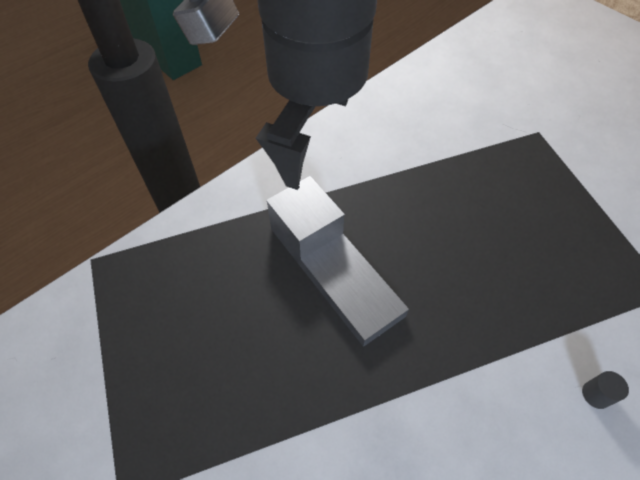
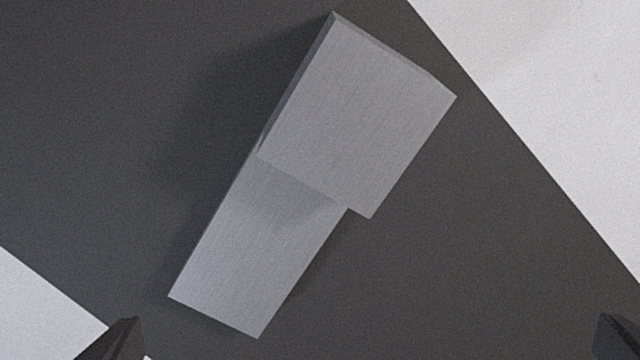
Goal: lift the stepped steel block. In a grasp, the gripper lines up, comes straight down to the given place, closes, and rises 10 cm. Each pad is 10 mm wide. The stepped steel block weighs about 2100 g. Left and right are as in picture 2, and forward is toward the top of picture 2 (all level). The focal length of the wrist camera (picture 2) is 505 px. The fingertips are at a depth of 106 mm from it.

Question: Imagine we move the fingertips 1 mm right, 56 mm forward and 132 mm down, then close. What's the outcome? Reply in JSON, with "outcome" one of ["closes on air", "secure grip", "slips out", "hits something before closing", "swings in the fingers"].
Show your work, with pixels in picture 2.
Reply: Open fingertips: (230, 14) and (461, 12)
Their height above the table: 21 mm
Way in: clear.
The fingers overlap it by 32 mm from their tips.
They meet a corner or a slope.
That's too steep for friction to hold.
Answer: {"outcome": "slips out"}
